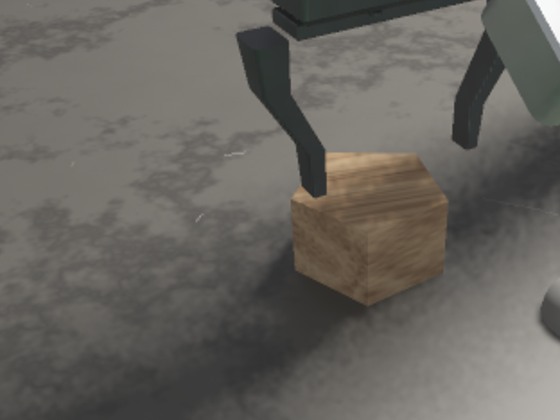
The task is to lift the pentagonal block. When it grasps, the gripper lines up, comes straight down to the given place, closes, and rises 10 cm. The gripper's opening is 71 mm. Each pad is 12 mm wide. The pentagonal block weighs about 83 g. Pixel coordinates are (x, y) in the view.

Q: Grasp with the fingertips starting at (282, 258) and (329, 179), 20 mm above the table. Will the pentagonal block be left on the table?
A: No.
